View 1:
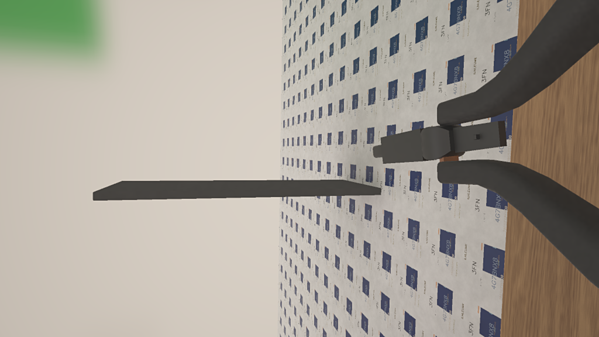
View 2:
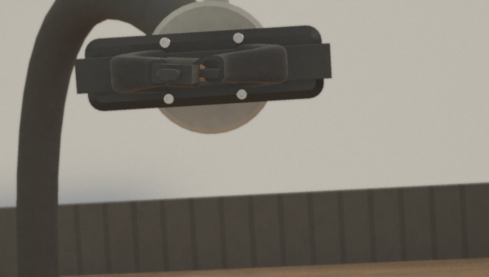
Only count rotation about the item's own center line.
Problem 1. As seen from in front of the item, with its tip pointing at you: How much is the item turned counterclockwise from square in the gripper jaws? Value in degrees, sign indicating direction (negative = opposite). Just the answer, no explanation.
-6
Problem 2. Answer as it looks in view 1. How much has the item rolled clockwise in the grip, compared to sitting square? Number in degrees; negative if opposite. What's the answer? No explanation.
-6
